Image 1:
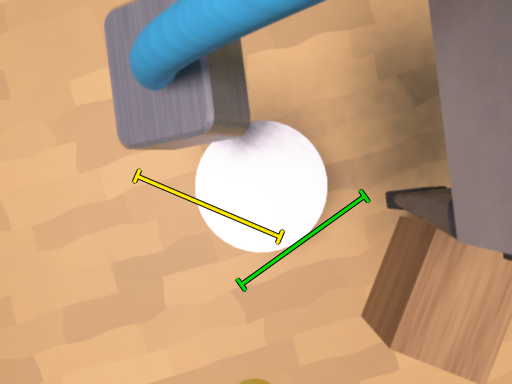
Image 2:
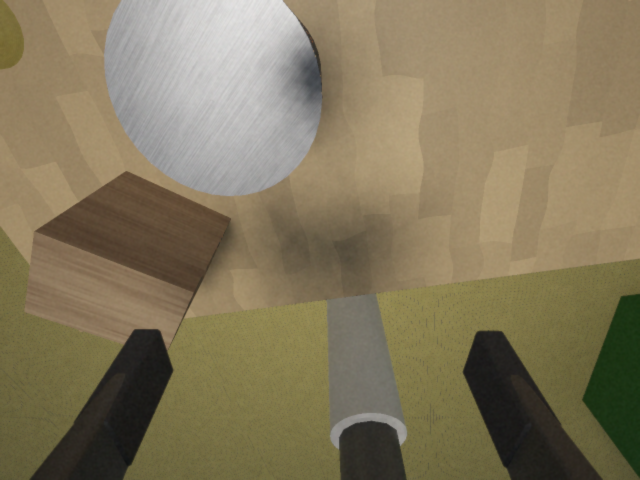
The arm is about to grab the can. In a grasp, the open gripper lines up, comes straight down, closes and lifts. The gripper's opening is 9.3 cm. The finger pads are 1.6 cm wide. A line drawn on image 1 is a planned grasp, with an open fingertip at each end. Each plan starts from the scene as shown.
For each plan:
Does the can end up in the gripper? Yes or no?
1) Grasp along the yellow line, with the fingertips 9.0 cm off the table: No
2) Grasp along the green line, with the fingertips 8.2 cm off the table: No
